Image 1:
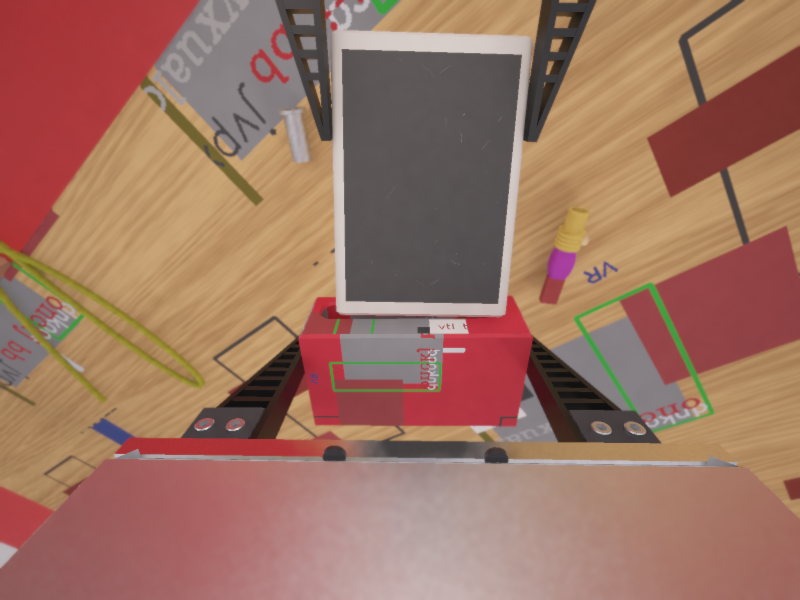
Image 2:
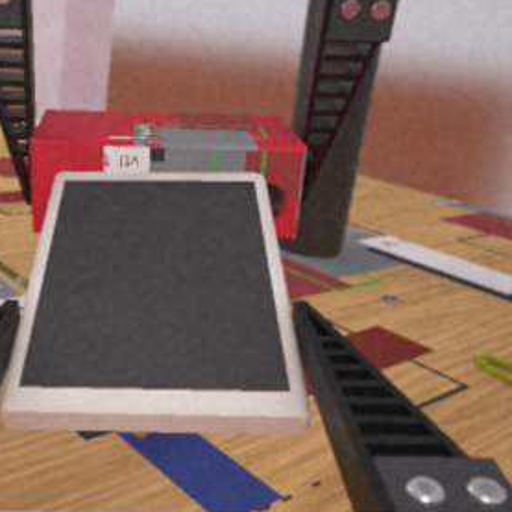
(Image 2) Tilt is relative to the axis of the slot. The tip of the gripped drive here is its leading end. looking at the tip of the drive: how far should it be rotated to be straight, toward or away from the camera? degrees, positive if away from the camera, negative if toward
+14°
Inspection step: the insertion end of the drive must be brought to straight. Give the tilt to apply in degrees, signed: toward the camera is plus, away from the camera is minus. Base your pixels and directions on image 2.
-14°
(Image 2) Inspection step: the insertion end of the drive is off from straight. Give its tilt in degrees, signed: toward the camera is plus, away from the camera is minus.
14°
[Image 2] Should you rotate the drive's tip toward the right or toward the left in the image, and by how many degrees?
Toward the left, 5°
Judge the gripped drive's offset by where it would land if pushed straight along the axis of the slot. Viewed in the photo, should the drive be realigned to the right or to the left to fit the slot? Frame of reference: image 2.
Right
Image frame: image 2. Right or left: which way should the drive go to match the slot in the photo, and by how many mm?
Right, 3.8 mm
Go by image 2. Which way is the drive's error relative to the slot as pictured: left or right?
Left
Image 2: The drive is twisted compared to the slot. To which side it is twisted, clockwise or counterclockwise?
Counterclockwise
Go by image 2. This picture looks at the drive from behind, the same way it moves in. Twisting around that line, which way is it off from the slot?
Counterclockwise.
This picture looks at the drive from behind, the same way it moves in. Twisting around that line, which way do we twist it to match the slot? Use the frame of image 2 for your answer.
Clockwise.
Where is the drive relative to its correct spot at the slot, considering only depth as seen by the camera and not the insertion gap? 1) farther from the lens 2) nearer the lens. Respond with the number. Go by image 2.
2
